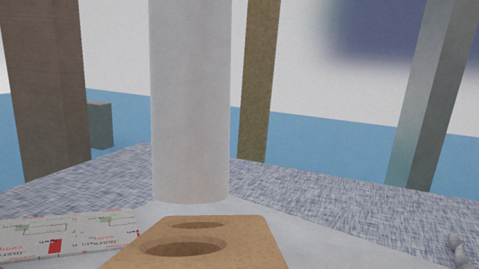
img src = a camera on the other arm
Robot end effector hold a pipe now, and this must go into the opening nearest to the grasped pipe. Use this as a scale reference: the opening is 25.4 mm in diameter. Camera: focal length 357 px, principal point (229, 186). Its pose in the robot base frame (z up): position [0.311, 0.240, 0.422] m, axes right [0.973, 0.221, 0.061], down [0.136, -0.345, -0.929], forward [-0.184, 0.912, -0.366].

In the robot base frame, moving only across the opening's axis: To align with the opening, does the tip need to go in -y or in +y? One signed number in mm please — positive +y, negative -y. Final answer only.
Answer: 1
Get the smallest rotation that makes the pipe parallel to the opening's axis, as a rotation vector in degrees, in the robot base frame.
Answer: [-6, -3, 0]
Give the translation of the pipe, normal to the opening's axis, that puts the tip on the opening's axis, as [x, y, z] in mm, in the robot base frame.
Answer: [-3.3, 1.0, -0.8]
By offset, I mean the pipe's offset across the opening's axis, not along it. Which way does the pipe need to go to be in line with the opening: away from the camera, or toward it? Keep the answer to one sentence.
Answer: It needs to go away from the camera.
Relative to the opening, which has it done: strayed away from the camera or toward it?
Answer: toward
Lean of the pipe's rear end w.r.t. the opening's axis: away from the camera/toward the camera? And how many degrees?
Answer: 7.0 degrees toward
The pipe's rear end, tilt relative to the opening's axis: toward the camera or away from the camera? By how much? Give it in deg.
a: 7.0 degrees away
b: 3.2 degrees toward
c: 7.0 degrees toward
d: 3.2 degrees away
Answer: c
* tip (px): (191, 195)
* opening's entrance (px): (183, 245)
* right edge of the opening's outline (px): (221, 243)
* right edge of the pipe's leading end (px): (228, 195)
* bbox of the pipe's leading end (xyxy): [152, 188, 228, 204]
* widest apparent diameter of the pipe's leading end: 75 px
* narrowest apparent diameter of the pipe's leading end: 16 px
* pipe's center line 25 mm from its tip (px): (190, 116)
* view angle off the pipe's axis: 77.5 degrees
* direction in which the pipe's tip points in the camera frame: [-0.02, 0.98, 0.19]
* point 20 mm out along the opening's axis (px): (182, 184)
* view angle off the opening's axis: 76.7 degrees
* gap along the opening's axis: 17 mm
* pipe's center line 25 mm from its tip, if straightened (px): (189, 117)
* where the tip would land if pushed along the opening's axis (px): (192, 246)
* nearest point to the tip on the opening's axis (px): (182, 194)
